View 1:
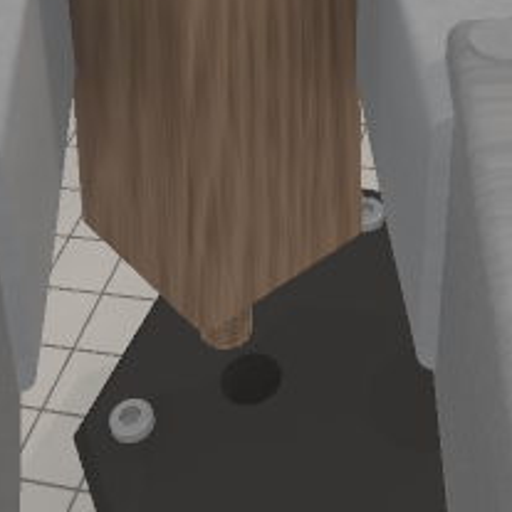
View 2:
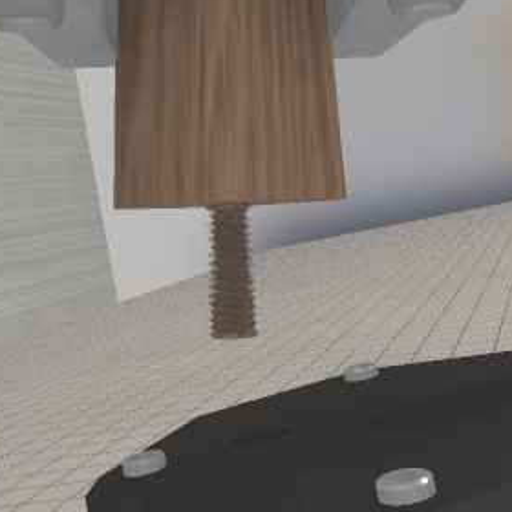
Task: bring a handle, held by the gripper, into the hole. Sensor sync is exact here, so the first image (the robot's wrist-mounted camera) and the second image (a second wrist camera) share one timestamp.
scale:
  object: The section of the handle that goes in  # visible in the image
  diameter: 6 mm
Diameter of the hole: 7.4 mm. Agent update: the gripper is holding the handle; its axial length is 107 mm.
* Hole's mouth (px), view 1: (250, 378)
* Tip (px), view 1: (225, 329)
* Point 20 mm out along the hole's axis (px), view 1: (217, 257)
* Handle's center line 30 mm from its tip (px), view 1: (216, 113)
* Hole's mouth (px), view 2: (259, 436)
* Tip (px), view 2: (234, 336)
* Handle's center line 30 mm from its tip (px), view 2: (223, 92)
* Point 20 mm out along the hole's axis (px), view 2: (226, 273)
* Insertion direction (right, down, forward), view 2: [0.20, 0.97, -0.16]
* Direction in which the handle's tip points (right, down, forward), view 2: [0.04, 0.98, -0.17]
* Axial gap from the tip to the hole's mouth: 12.8 mm
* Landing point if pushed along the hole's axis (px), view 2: (256, 444)
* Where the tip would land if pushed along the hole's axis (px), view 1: (247, 405)

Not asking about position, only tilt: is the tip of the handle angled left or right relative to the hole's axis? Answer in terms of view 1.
Left

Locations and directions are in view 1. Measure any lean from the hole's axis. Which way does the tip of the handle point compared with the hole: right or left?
Left

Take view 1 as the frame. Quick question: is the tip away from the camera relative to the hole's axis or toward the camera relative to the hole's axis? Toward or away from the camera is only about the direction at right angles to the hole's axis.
Toward

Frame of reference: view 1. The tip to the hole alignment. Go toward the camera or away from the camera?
Away
